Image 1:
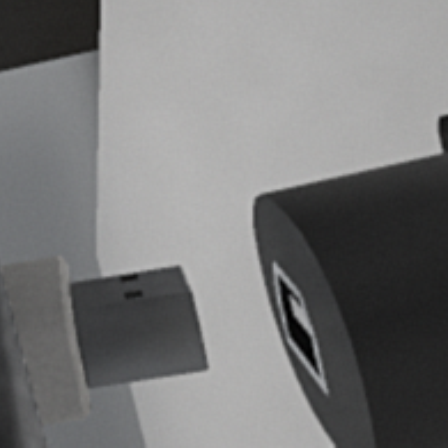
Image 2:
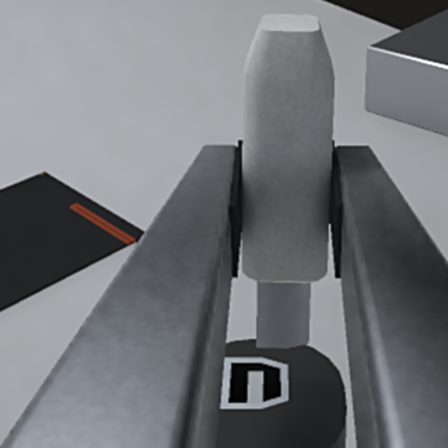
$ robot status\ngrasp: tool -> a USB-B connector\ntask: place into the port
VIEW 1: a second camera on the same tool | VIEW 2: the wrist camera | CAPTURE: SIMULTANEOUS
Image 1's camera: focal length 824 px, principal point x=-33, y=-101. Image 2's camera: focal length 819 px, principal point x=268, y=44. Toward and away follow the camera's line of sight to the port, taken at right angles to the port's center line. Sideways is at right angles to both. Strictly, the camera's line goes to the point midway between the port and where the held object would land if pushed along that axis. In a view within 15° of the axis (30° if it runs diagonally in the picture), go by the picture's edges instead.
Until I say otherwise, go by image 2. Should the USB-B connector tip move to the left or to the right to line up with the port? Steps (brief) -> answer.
Tip at x=282, y=332, port at x=255, y=382
Gap along the axis ≈ 10.4 mm
Pushed straight in, it lands at x=282, y=390
Its miss has a component of 27.4 px to the right
Scale that way ≈ 6.78 px/mm
Offset = 27.4 / 6.78 = 4.0 mm
Final answer: Left
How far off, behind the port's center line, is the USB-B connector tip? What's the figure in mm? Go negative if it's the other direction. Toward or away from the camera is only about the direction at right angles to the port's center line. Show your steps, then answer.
Image 2: tip at x=282, y=332, port at x=255, y=382
Image 1: tip at x=194, y=312, port at x=296, y=321
Let g be the gap along the axis, d the offset away from image 2's camera, and s the offset to the right in image 2
s ≈ 4.0 mm
In image 2 it looks 6.5 mm out along the axis: 0.74 g + 0.67 d - 0.01 s = 6.5
In image 1 it looks 9.3 mm out along the axis: 0.97 g + 0.2 d - 0.11 s = 9.3
Solving: g = 10.4 mm, d = -1.7 mm
Final answer: -1.7
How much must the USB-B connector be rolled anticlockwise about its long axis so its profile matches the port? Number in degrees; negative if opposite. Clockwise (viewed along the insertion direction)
+1
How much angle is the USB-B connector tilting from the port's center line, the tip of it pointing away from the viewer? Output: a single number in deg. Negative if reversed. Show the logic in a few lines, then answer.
If it were straight, the USB-B connector would be seen about 51° from end-on
It's seen about 56° from end-on
Its tail end leans 56 - 51 = 5° away from the viewer, so its tip points toward the viewer
Final answer: -5
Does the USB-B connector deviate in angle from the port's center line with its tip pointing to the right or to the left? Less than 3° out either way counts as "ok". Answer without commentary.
ok
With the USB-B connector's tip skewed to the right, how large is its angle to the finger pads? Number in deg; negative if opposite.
-1
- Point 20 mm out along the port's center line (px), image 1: x=107, y=363
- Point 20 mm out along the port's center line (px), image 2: x=253, y=268
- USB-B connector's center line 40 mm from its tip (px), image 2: x=288, y=62
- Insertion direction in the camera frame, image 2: [0.01, 0.94, 0.34]
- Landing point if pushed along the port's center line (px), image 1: x=294, y=290
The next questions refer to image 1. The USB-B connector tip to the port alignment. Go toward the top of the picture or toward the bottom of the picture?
Down
